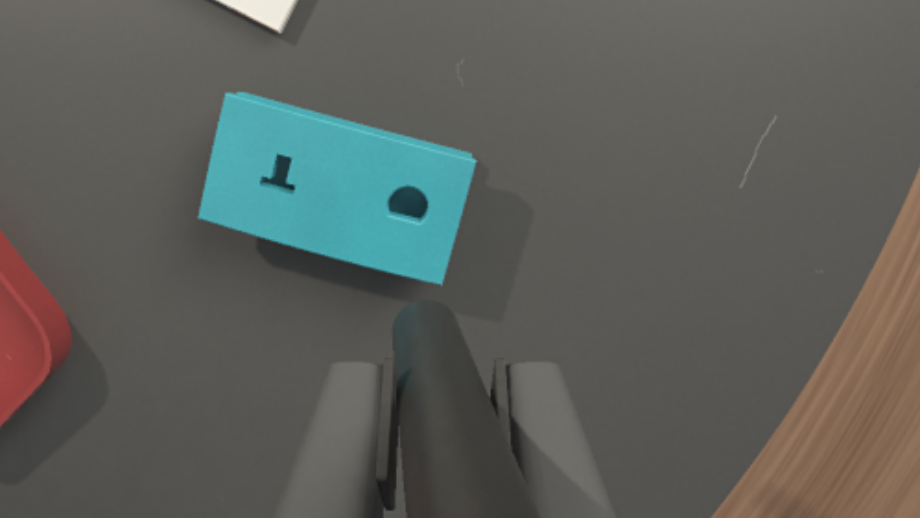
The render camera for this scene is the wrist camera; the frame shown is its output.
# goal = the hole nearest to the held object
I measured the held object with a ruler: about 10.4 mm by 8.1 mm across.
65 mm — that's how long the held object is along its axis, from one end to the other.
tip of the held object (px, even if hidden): [425, 330]
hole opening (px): [407, 207]
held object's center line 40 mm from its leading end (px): [455, 457]
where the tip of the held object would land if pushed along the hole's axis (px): [418, 211]
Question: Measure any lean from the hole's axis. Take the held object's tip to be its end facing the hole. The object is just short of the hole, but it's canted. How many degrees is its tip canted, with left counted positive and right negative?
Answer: +2.9°
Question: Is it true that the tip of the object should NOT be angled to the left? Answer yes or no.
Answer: yes
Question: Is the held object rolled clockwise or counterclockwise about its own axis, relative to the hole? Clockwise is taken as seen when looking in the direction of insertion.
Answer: counterclockwise
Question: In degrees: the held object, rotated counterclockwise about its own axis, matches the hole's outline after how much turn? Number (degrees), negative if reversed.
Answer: -15.0
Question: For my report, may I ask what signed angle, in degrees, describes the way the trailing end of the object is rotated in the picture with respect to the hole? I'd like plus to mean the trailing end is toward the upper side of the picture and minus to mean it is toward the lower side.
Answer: +4.3°
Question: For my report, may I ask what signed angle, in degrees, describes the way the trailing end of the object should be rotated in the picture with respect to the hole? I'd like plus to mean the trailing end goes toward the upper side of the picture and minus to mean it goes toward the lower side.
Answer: -4.3°
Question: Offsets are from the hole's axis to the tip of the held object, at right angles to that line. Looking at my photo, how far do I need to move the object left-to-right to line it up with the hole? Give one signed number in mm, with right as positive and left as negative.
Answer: -3 mm
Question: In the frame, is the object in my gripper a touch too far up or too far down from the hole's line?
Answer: down
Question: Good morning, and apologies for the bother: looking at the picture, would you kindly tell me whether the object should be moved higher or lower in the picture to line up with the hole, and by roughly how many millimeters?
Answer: Higher, by 1 mm
